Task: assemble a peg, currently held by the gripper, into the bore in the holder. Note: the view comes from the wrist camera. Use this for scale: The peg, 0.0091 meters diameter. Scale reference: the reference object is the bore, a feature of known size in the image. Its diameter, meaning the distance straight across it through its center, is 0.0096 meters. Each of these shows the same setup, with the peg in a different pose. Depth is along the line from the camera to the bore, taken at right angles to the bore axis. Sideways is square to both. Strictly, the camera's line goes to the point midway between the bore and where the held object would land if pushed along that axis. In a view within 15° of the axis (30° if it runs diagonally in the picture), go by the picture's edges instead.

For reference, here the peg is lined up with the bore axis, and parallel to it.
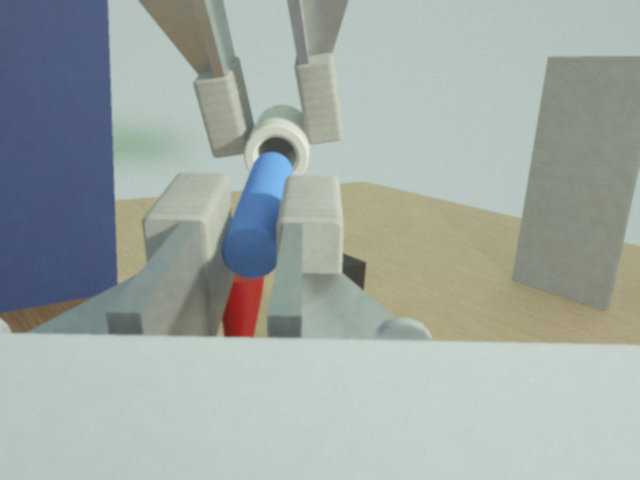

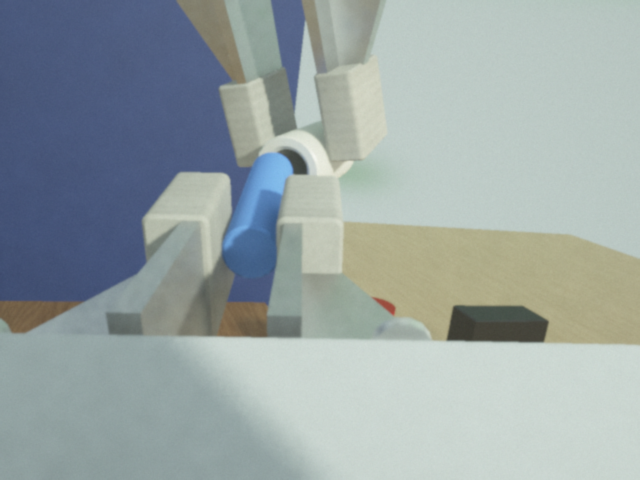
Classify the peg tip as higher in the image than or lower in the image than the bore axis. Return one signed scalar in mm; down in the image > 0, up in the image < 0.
-1.3

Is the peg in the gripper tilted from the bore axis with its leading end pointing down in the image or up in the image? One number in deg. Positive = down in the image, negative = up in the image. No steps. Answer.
-13

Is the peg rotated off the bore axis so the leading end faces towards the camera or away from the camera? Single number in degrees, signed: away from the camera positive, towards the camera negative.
17
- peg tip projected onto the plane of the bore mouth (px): (277, 169)
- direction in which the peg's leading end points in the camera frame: [0.00, -0.41, 0.91]
